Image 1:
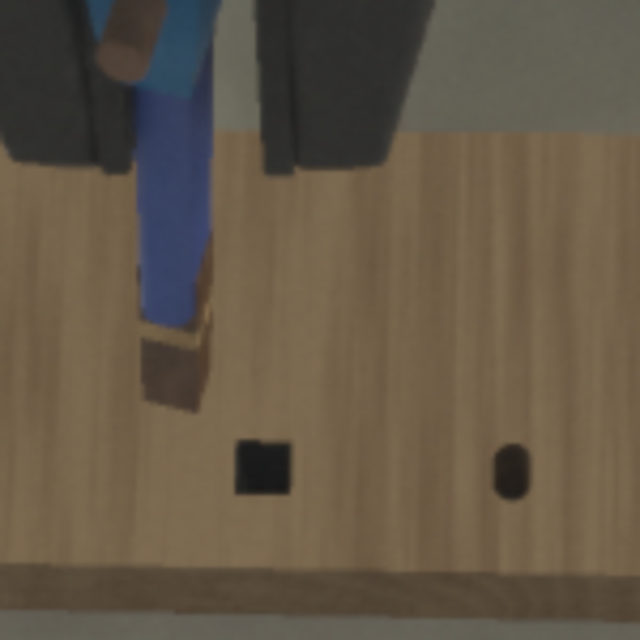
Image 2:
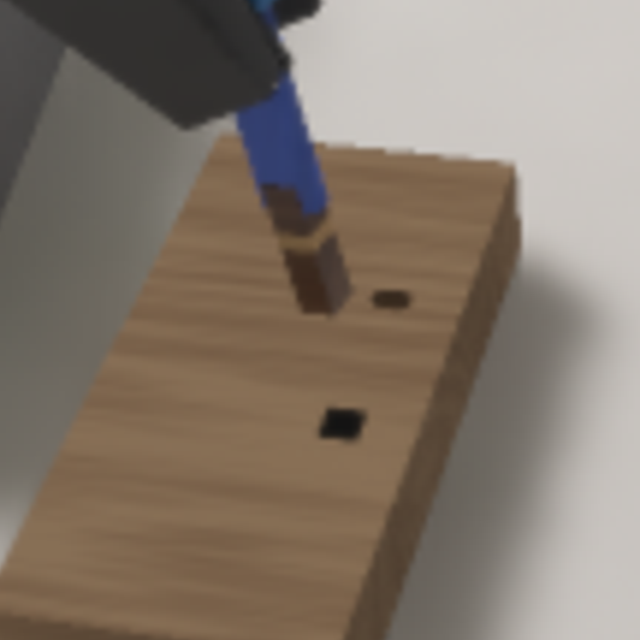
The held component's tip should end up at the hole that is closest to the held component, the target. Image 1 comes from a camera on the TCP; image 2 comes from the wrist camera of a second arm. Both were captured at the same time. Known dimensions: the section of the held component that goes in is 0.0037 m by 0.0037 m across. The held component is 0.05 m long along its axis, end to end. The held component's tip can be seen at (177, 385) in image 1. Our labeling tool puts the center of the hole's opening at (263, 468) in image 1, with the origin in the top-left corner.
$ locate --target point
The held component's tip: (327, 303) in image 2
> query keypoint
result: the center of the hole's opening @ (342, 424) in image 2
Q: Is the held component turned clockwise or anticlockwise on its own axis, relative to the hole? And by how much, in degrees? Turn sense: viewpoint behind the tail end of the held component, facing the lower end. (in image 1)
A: 12.1° clockwise
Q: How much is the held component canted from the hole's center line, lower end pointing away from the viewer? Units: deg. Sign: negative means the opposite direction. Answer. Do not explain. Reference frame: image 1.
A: -8.1
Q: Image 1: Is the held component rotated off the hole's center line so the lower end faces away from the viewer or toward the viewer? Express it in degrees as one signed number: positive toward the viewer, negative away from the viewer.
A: 8.1
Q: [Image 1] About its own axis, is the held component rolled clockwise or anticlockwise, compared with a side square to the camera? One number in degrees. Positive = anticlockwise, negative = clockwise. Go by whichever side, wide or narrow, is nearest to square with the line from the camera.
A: -15.5
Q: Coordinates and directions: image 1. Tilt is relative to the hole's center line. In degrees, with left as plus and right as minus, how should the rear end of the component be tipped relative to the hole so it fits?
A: +8.2°
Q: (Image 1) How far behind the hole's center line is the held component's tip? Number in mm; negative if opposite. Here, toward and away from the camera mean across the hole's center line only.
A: -1.1
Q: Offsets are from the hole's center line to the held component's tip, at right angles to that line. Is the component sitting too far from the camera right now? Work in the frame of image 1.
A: No
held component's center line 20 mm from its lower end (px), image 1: (175, 183)
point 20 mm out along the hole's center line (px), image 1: (242, 357)
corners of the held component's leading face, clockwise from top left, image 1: (157, 354), (211, 368), (197, 415), (142, 401)
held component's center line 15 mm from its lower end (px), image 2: (285, 167)
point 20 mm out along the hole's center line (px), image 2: (318, 277)
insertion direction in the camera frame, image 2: [0.06, 0.67, 0.74]
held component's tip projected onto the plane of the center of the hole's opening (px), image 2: (352, 455)
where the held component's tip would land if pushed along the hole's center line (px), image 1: (208, 495)
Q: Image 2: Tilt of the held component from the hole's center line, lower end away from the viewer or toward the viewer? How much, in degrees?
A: 9.3° toward
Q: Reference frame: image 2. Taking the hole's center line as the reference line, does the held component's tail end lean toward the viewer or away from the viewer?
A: away
